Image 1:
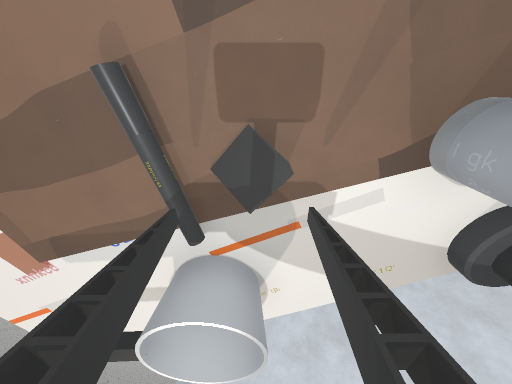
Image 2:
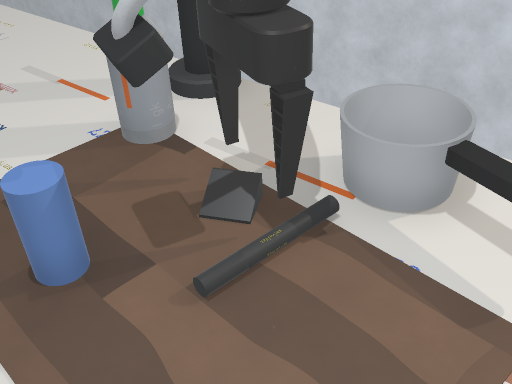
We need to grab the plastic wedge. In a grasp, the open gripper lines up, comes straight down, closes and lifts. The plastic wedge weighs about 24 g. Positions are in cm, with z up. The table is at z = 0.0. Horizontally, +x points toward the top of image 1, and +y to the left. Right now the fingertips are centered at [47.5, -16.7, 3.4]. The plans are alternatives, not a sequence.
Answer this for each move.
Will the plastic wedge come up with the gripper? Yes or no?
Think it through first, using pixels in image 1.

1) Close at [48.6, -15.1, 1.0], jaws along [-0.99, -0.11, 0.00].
Open fingertips: [210, 123] and [233, 229]
Their height above the table: 1.0 cm
Way in: clear.
The fingers overlap it by 0.4 cm from their tips.
They meet a corner or a slope.
That's too steep for friction to hold.
Answer: No

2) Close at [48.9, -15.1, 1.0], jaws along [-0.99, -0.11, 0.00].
Open fingertips: [209, 119] and [232, 227]
Their height above the table: 1.0 cm
Way in: clear.
The fingers overlap it by 0.4 cm from their tips.
They meet a corner or a slope.
That's too steep for friction to hold.
Answer: No
